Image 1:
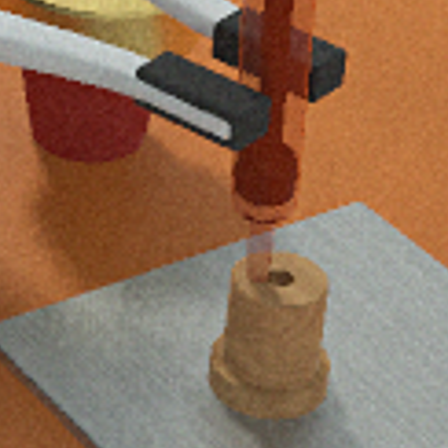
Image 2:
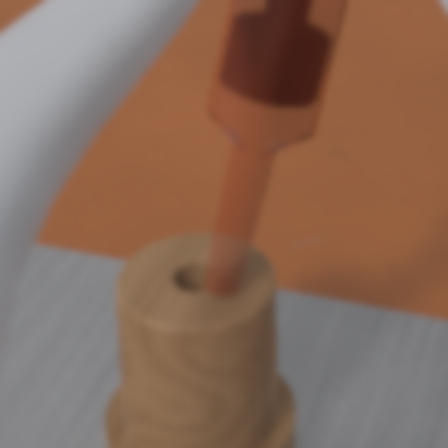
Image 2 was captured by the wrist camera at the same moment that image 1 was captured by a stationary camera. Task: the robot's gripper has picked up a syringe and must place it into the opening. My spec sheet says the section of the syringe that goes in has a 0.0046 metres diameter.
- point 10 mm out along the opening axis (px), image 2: (193, 195)
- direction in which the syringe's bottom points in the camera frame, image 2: [-0.23, 0.95, 0.22]
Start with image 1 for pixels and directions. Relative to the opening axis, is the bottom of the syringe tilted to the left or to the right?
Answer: right
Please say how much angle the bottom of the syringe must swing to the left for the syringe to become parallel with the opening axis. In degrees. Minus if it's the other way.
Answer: 2
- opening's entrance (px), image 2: (196, 277)
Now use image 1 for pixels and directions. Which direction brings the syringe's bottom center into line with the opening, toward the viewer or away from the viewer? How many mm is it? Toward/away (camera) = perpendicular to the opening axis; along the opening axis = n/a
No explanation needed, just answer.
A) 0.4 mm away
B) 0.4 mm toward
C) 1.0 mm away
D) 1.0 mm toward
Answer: C
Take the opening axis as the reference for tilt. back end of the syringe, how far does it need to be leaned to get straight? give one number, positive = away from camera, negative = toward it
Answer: +14°
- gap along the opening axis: 0.6 mm
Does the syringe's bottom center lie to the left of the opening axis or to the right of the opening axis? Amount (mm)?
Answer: left, 3.7 mm
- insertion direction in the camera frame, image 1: [-0.03, 0.87, 0.50]
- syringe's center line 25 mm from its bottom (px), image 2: (273, 65)
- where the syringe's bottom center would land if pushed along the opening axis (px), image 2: (220, 293)
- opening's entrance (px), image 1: (280, 277)
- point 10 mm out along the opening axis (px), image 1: (286, 229)
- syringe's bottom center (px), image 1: (258, 275)
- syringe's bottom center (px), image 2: (220, 288)
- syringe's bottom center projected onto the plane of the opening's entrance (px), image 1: (258, 277)
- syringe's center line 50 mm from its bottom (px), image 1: (273, 69)
